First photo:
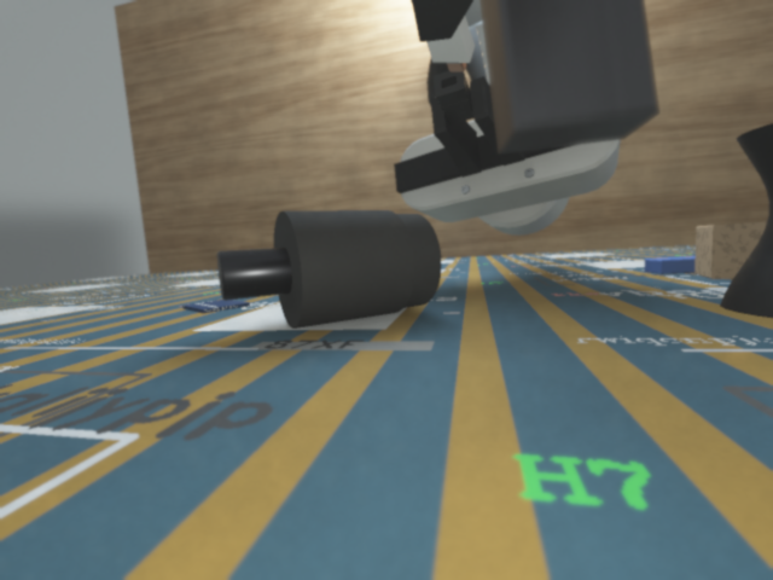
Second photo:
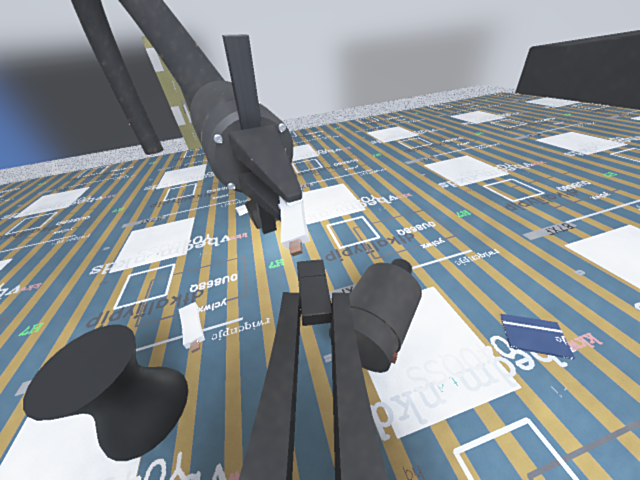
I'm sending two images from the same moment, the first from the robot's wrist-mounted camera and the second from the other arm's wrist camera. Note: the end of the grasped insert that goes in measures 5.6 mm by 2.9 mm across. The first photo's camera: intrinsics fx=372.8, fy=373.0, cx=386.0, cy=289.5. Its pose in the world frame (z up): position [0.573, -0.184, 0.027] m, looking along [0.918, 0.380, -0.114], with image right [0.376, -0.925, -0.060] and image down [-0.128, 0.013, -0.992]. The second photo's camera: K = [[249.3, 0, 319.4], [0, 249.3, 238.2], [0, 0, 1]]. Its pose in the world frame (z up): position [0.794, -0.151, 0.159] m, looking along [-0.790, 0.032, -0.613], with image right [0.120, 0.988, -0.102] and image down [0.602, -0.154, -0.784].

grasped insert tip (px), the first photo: (457, 68)
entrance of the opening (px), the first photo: (448, 82)
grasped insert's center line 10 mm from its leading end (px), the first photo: (451, 46)
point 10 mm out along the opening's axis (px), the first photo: (442, 66)
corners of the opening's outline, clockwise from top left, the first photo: (440, 80), (456, 75), (457, 83), (441, 88)
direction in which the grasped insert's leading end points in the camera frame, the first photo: [0.39, 0.11, 0.91]
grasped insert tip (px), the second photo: (296, 253)
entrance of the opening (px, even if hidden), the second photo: (310, 266)
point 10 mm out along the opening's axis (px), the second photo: (307, 249)
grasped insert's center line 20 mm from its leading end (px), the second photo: (293, 221)
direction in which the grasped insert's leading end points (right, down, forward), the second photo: [0.13, 0.77, -0.62]
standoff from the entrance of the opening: 10.3 mm
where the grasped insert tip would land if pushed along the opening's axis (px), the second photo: (298, 271)
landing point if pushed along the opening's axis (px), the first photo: (463, 84)
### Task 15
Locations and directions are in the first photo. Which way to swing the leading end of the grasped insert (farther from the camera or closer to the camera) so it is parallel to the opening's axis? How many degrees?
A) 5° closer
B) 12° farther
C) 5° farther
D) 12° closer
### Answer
C
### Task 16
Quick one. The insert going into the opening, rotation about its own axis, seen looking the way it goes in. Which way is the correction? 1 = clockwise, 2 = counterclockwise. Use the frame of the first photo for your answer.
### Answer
2
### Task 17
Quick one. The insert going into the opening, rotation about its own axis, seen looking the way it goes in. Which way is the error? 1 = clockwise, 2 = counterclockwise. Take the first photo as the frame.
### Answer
1
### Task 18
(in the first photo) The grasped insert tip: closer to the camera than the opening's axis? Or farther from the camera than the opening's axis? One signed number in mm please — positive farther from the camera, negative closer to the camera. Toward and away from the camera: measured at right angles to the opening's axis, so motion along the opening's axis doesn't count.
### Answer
-3.8
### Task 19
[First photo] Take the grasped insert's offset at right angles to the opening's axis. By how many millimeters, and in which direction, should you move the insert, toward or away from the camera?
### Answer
3.8 mm away from the camera
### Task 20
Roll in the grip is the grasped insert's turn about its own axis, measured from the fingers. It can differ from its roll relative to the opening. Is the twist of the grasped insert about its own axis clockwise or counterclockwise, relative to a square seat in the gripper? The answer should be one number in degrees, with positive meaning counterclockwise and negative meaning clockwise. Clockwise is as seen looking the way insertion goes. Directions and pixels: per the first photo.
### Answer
-22
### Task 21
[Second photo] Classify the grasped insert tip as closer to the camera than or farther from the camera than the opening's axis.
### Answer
farther
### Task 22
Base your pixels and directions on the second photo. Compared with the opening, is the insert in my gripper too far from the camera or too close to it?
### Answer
It's too far from the camera.
